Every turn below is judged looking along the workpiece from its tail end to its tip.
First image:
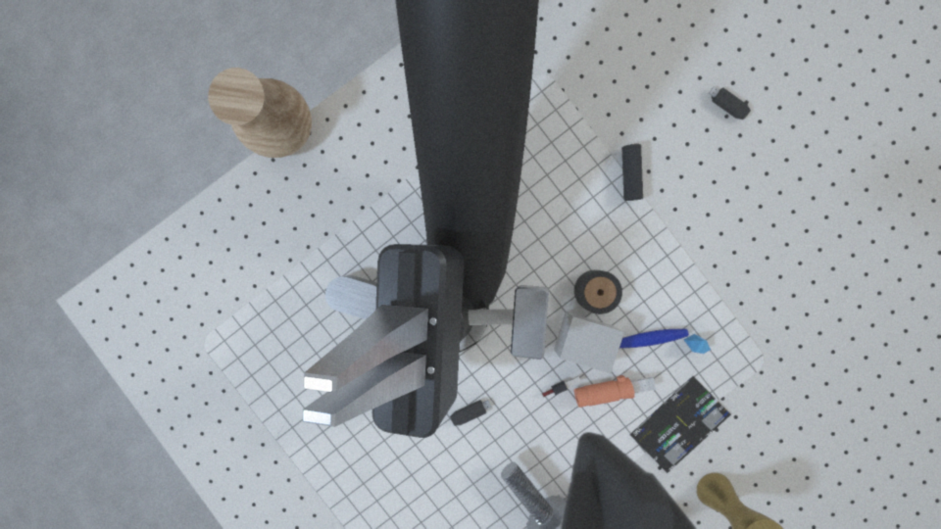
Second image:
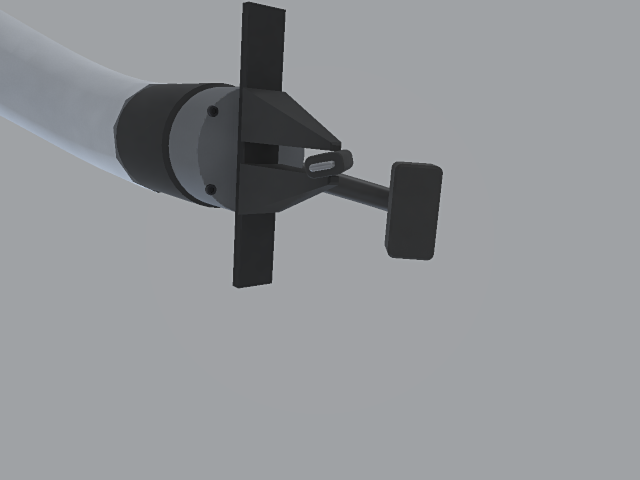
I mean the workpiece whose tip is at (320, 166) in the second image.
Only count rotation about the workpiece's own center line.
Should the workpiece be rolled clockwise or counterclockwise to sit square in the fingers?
counterclockwise
